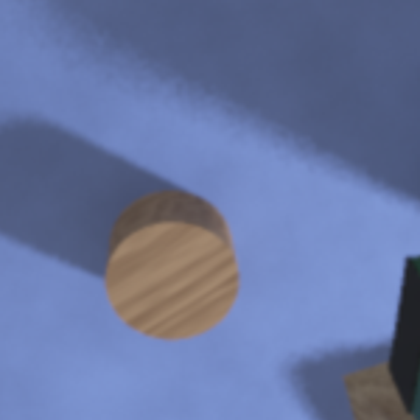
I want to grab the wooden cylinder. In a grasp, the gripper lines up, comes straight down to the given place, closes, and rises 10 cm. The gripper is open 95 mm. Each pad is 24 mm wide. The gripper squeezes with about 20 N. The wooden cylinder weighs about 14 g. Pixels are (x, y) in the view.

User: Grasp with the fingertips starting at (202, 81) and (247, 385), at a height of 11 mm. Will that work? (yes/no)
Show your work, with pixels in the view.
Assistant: Way in: clear.
The fingers overlap it by 12 mm from their tips.
Width at the pads: 33 mm
Once gripped, the pads press on it about 15° from head-on.
Weight: about 14 g
Center of mass: (171, 264), 12 mm horizontally from the middle of where it's gripped
The pads can hold that.
Answer: yes
